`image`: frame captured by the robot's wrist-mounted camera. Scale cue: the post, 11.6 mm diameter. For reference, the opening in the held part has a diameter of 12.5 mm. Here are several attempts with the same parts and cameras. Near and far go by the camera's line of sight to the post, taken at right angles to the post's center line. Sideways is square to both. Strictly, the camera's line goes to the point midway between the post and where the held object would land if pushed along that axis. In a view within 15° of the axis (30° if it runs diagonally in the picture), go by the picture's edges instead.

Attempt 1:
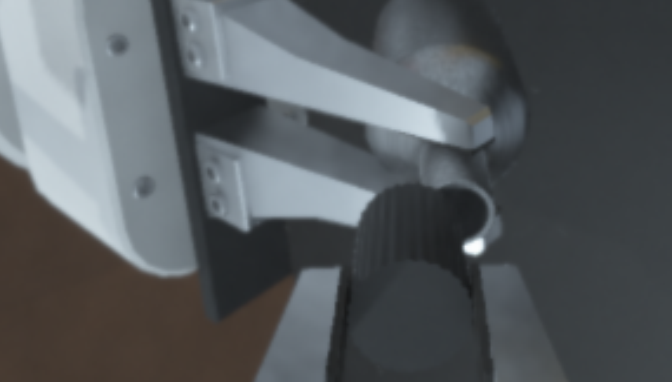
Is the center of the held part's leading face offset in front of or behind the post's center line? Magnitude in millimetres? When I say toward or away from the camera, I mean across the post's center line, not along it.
1.1 mm behind
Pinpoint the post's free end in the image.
(458, 214)
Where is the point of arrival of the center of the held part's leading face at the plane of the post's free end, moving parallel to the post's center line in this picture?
(409, 223)
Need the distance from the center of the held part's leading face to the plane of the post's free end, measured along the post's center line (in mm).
1.9

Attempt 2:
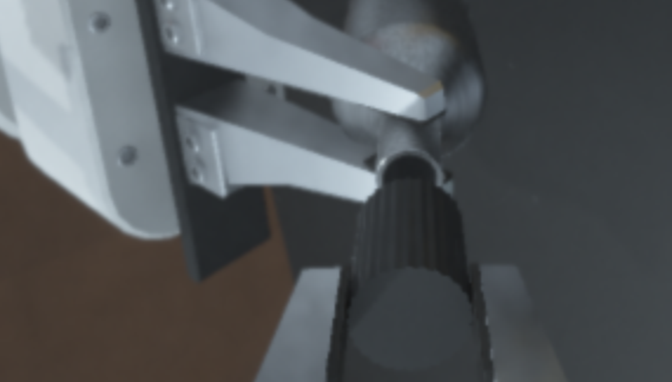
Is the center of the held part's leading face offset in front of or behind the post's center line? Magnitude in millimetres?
0.0 mm
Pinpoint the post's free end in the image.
(409, 179)
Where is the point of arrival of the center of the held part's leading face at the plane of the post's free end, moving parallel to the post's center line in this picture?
(409, 179)
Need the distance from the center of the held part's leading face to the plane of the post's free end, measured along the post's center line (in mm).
11.8

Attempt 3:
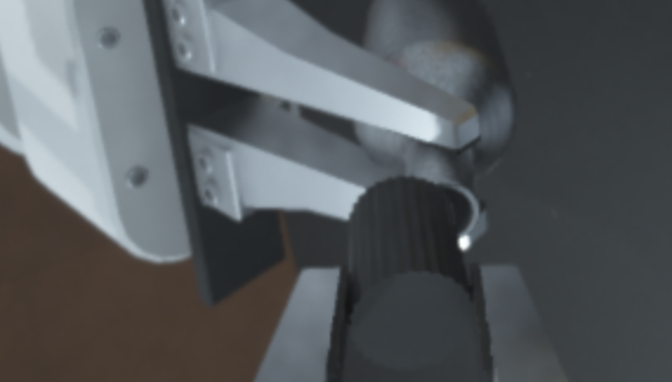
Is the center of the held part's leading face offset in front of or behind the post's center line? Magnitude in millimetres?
1.5 mm in front
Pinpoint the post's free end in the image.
(443, 213)
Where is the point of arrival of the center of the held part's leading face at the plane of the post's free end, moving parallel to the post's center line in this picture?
(401, 207)
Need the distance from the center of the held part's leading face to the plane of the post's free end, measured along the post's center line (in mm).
3.2

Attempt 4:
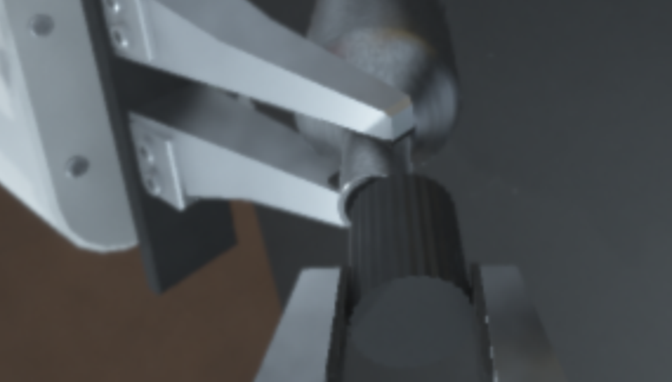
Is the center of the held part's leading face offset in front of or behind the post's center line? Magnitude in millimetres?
0.5 mm behind
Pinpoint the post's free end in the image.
(375, 206)
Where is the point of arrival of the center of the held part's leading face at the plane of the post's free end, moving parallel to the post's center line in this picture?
(402, 209)
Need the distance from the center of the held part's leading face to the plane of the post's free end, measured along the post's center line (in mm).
1.6

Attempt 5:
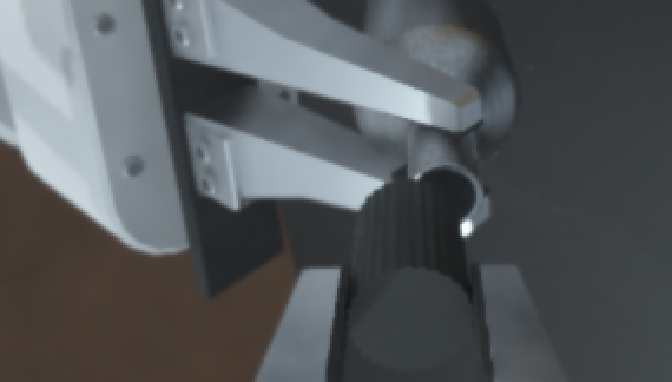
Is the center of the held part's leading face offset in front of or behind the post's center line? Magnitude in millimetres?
3.2 mm behind
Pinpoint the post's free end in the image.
(445, 197)
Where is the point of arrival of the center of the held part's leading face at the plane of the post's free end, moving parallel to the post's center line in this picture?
(408, 217)
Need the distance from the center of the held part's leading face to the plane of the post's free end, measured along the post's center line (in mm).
1.7

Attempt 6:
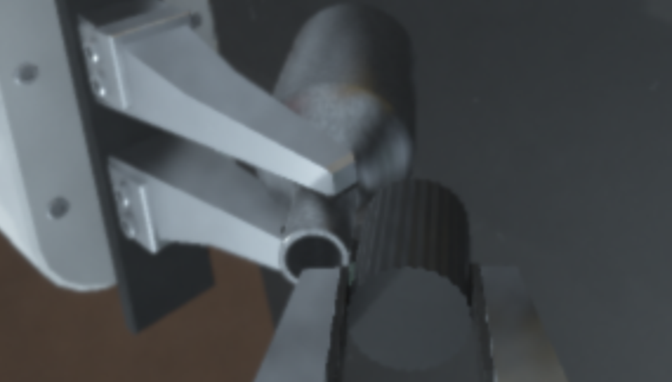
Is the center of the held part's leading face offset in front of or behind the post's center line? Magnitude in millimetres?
11.6 mm in front
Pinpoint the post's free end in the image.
(313, 259)
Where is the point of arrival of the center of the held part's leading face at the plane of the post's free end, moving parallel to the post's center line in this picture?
(416, 206)
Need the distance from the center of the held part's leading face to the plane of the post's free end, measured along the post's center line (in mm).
4.5

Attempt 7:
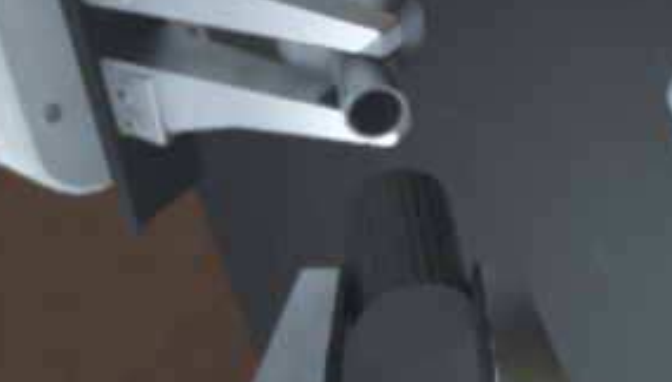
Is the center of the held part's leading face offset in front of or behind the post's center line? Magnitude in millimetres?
3.1 mm behind
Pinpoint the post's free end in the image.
(376, 113)
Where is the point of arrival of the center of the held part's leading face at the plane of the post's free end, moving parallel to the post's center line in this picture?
(375, 128)
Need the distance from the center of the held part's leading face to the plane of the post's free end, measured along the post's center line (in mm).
20.3

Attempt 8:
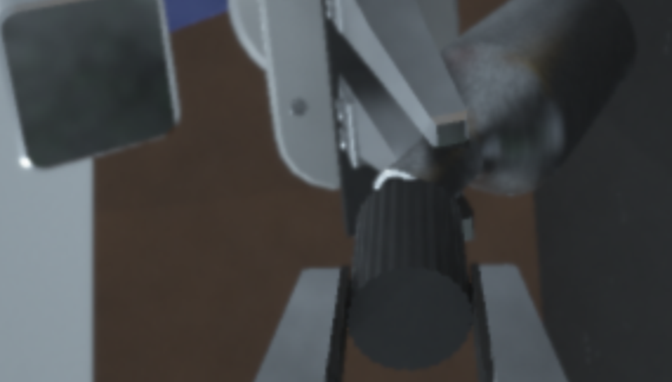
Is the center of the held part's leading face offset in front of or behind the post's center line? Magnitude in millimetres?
3.8 mm in front
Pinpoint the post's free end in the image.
(403, 202)
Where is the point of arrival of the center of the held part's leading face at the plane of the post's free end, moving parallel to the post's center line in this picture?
(427, 205)
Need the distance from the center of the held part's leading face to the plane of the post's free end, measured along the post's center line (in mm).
5.3
